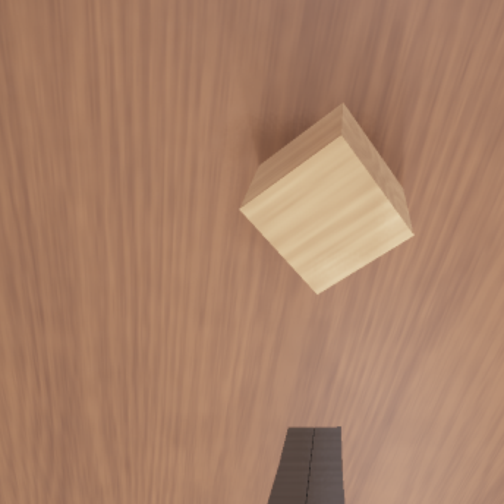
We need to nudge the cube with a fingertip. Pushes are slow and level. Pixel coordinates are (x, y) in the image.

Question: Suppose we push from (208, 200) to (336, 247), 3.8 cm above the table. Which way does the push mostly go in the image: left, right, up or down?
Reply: right

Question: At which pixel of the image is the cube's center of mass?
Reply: (330, 197)

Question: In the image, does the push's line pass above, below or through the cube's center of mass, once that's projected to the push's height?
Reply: Below it

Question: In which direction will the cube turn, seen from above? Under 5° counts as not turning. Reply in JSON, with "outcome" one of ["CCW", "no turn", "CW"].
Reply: {"outcome": "CCW"}
